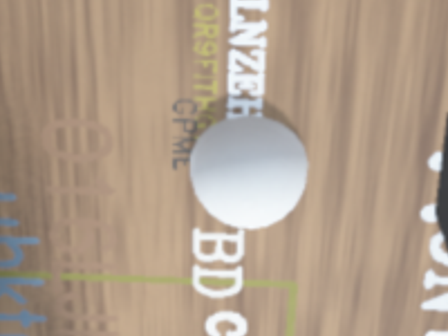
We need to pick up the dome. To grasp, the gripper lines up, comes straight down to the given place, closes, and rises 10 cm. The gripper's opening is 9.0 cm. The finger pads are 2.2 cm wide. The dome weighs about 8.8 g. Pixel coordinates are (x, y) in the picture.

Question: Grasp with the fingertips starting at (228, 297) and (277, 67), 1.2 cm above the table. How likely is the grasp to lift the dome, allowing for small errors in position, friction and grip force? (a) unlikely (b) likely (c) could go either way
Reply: c
